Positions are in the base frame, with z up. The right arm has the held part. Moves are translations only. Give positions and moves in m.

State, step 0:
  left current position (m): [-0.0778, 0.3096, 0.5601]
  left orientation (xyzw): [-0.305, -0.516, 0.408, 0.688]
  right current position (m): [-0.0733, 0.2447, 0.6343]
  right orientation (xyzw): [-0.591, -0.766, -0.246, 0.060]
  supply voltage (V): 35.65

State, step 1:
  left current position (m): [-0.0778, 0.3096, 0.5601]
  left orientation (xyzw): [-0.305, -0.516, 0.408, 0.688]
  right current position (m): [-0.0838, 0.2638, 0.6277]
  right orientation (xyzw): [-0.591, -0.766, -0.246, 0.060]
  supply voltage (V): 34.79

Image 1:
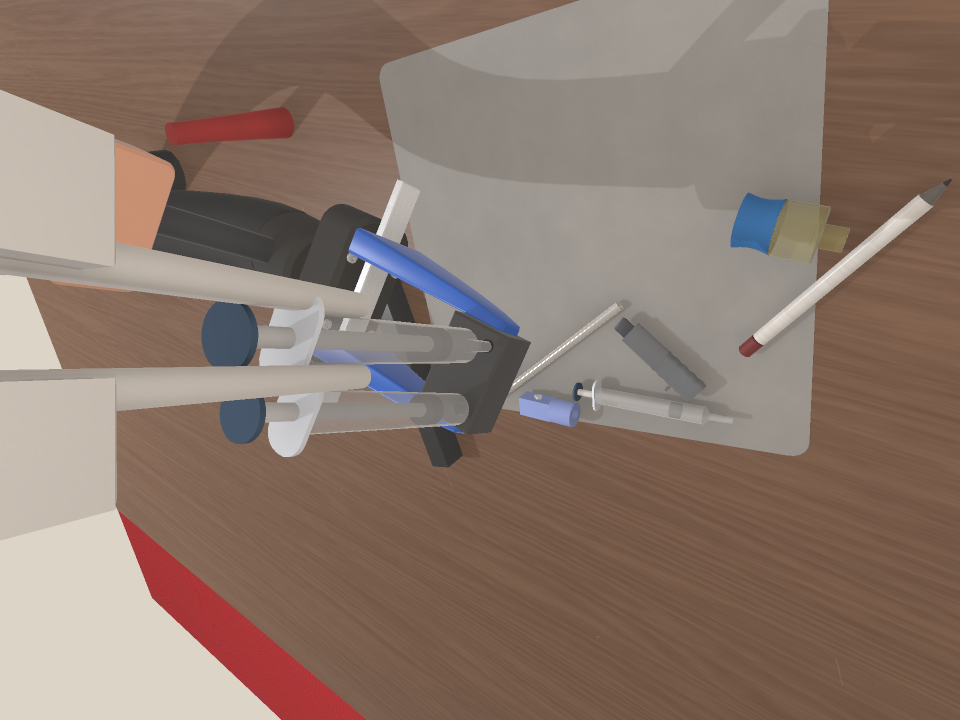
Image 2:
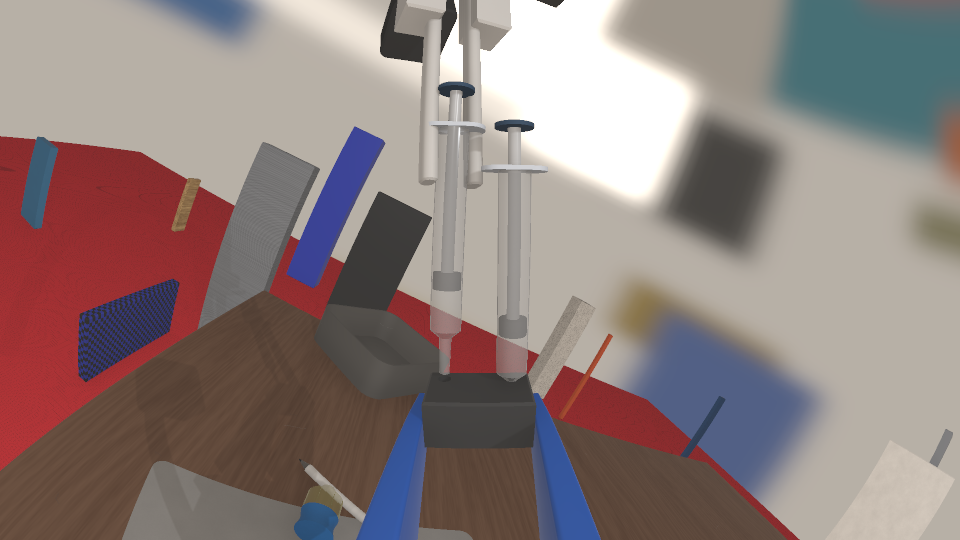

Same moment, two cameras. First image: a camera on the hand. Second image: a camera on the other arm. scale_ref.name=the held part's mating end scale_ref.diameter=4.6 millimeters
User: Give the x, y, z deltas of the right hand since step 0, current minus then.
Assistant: [-0.0105, 0.0191, -0.0066]
